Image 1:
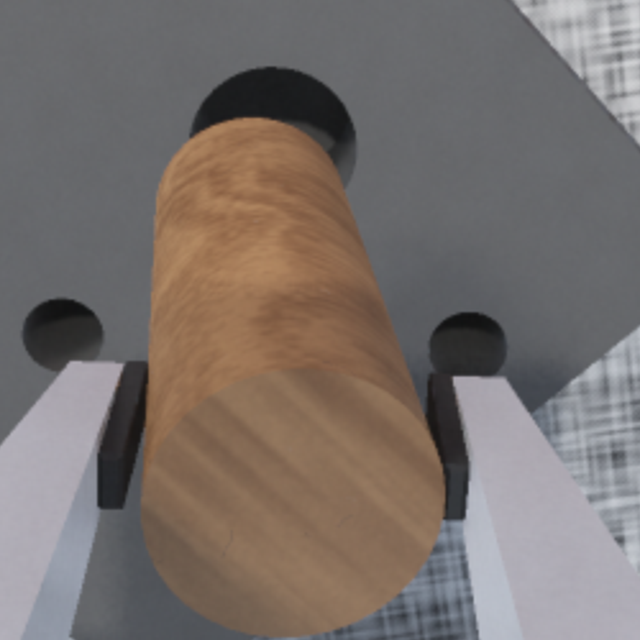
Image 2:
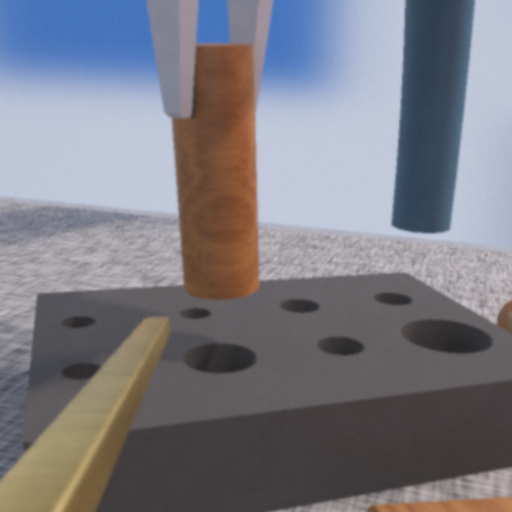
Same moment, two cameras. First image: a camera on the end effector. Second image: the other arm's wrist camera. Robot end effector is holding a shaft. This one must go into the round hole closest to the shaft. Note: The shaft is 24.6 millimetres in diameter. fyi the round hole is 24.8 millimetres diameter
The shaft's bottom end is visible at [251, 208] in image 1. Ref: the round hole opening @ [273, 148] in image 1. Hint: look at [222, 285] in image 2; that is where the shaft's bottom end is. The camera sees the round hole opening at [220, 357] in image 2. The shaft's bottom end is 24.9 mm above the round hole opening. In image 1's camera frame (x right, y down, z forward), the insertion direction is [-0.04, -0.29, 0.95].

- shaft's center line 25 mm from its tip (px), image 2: [218, 210]
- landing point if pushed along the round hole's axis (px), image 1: [259, 153]
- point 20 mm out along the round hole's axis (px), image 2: [220, 301]
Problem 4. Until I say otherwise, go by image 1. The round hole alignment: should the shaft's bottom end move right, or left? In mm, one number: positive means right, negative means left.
2.0
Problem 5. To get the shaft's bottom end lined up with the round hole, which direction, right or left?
right
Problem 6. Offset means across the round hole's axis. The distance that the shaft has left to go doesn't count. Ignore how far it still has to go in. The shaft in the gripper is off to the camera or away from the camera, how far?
Away from the camera, 1.0 mm.
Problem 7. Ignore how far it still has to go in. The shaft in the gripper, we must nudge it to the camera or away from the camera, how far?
To the camera, 1.0 mm.
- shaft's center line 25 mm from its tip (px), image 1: [261, 281]
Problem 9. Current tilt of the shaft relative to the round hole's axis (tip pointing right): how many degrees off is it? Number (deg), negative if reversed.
-5
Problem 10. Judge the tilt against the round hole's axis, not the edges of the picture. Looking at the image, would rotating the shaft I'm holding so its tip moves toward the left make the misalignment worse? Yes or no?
Yes
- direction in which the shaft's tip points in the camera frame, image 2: [-0.01, 0.91, 0.41]
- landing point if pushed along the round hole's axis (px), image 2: [221, 354]
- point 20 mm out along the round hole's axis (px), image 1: [268, 191]
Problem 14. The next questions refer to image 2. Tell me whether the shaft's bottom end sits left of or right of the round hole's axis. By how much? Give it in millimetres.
right, 0.4 mm
